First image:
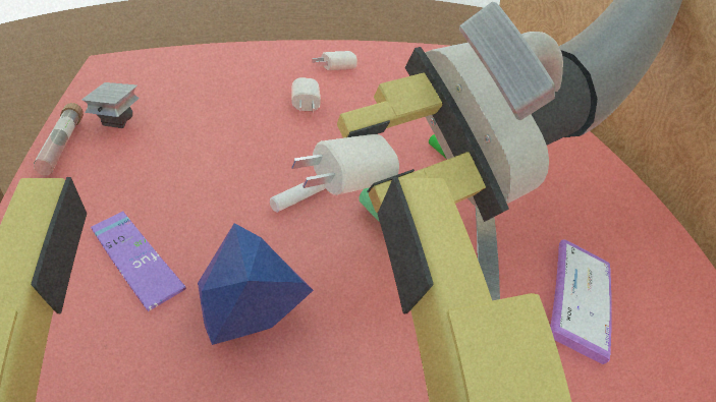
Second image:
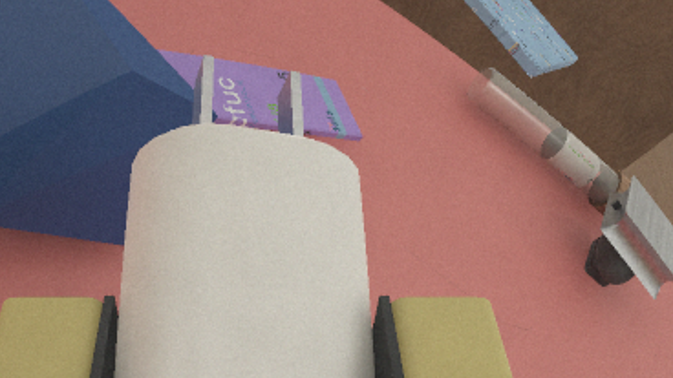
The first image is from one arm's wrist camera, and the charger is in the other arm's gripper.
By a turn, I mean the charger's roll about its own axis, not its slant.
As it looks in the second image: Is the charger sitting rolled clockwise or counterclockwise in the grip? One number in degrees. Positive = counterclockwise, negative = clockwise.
-15
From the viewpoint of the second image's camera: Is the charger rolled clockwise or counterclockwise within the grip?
Clockwise
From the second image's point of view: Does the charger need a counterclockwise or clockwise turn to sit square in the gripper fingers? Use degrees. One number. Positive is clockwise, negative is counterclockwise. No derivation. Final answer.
-15
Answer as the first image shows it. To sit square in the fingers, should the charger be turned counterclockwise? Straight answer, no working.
No
